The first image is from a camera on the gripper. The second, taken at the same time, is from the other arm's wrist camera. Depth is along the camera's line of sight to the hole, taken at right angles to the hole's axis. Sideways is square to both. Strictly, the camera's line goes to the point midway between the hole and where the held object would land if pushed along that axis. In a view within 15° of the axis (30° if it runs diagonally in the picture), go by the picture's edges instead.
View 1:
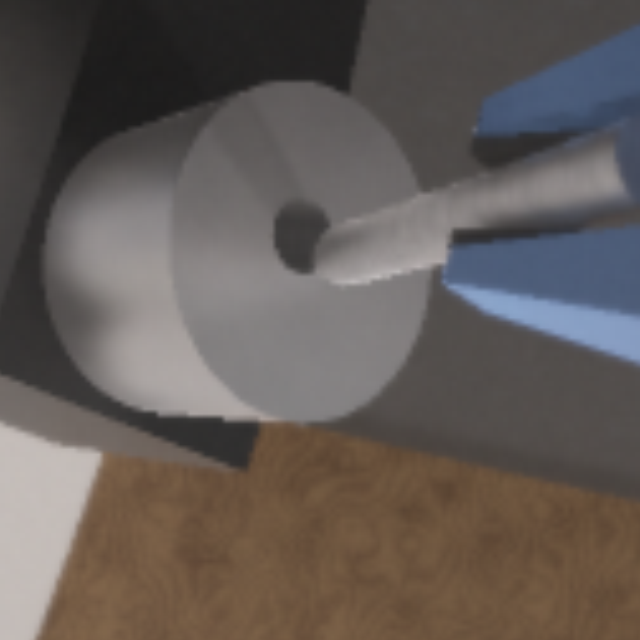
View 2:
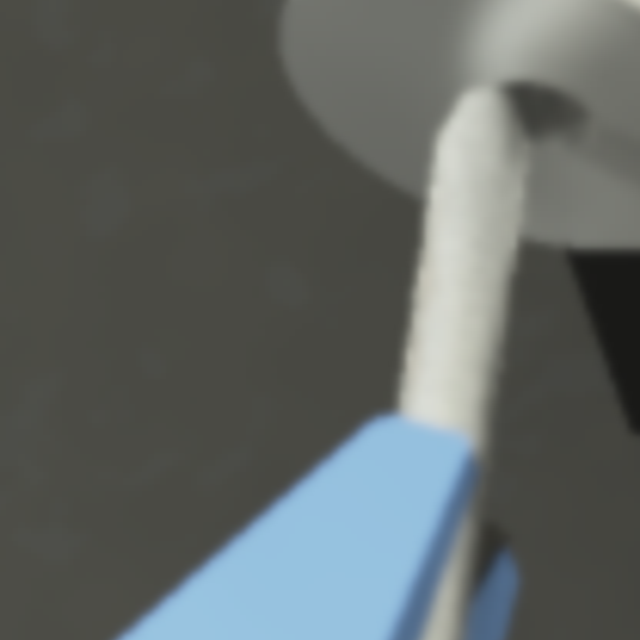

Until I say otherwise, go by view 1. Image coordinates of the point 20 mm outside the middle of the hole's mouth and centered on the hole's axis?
[449, 213]

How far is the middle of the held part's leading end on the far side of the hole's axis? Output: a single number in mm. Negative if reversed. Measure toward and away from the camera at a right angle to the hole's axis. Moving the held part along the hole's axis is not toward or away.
2.3

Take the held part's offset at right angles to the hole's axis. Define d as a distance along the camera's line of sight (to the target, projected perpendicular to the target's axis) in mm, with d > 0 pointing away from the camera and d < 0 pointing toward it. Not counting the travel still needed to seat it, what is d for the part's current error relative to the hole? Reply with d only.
2.3

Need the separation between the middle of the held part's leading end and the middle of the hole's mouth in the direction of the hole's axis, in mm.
0.6

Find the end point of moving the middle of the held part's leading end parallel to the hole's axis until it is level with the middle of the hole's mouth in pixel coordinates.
[324, 260]

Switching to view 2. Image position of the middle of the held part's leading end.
[489, 105]

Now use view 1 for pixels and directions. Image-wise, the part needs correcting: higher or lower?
Higher

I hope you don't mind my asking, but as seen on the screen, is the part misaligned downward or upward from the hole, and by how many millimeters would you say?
Downward, 2.5 mm

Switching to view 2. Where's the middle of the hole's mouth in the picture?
[542, 115]

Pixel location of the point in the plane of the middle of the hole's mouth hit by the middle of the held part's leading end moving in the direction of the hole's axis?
[492, 98]

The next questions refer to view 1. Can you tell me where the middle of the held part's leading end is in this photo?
[328, 259]

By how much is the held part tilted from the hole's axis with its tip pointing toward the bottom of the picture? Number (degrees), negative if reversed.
4.1

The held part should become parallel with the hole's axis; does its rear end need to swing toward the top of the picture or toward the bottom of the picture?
down

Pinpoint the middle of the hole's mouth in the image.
[303, 235]

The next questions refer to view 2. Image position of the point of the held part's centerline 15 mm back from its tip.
[463, 292]

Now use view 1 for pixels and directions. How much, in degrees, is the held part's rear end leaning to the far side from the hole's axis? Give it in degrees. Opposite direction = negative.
-14.0

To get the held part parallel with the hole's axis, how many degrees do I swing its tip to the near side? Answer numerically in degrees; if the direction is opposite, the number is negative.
14.0

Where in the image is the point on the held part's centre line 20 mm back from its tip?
[429, 229]

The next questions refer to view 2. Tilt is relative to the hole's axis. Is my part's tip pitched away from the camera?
Yes.
